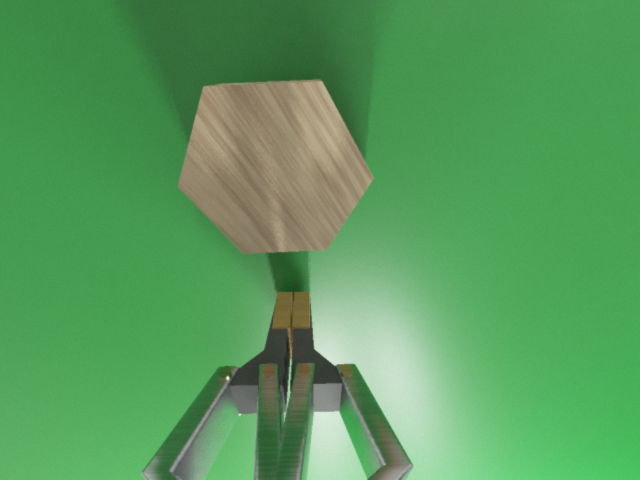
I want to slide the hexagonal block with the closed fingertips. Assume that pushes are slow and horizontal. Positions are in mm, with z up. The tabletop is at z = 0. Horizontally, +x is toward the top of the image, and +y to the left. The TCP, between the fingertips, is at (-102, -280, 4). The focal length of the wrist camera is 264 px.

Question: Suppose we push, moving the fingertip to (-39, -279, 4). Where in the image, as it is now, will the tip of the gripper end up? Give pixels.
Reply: (283, 191)

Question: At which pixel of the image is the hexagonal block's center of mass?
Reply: (278, 173)

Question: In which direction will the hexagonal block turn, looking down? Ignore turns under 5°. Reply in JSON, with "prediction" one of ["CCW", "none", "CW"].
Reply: {"prediction": "none"}

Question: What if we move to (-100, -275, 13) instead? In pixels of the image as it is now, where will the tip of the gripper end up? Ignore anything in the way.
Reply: (282, 320)
